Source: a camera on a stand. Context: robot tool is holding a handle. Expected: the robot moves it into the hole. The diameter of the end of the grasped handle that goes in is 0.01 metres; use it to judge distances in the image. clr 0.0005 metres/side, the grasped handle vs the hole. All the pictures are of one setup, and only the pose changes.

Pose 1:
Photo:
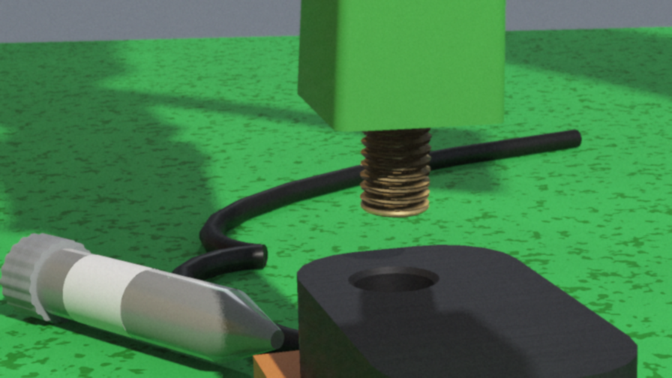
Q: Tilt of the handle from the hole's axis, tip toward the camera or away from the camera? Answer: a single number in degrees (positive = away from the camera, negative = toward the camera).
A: 4

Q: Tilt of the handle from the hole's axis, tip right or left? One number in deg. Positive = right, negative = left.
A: -3

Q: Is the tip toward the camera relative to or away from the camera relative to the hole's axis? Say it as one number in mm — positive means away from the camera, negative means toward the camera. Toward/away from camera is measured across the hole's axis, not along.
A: 6.4

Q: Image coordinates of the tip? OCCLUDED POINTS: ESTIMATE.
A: (394, 207)

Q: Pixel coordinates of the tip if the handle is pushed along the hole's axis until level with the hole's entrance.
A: (395, 266)

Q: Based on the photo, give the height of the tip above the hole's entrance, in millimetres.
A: 8.5 mm

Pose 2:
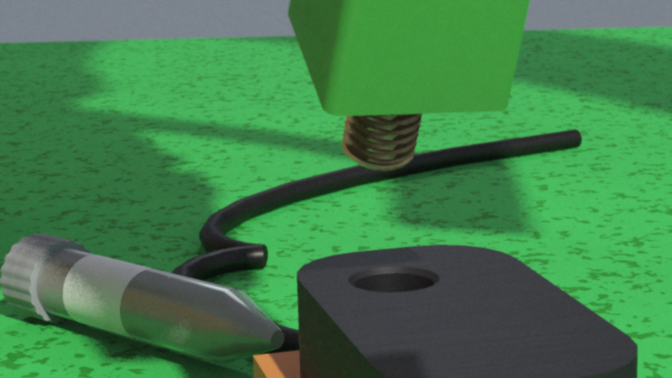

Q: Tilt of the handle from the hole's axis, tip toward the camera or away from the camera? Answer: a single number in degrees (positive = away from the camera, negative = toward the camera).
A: 26

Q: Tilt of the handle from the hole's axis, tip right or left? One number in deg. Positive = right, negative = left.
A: -10

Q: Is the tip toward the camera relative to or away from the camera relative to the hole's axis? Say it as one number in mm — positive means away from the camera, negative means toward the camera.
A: -4.5

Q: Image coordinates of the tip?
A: (377, 149)

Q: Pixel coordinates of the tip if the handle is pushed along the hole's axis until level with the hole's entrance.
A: (381, 288)

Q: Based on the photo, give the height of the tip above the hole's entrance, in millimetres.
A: 19.1 mm

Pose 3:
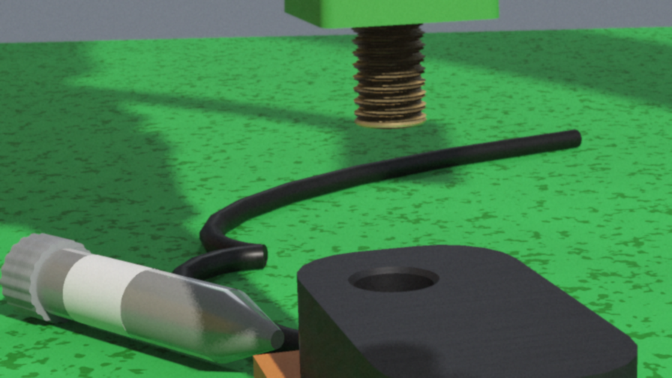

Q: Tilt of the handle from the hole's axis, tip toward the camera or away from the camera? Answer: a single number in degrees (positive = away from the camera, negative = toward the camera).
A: 0

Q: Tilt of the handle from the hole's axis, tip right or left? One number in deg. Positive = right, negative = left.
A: 0

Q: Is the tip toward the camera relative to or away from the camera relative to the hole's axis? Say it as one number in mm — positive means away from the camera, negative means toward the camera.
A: 0.0

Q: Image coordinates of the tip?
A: (390, 123)

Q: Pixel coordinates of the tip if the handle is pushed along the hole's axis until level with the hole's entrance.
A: (393, 279)

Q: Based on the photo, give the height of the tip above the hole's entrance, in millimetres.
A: 21.7 mm
